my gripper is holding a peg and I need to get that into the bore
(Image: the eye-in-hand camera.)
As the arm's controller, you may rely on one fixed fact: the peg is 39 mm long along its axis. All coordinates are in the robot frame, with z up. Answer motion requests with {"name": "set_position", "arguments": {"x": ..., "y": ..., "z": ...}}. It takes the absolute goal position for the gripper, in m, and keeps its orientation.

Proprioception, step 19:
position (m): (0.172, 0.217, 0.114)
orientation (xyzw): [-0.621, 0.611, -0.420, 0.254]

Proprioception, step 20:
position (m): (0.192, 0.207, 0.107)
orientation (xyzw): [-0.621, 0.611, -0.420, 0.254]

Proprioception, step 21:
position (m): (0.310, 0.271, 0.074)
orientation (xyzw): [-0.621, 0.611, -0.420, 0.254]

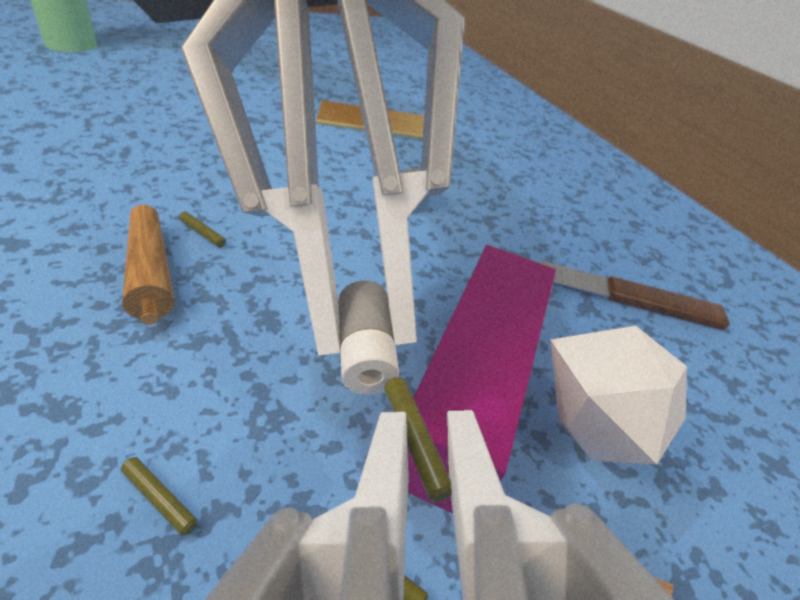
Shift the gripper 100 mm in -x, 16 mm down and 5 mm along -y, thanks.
{"name": "set_position", "arguments": {"x": 0.210, "y": 0.266, "z": 0.058}}
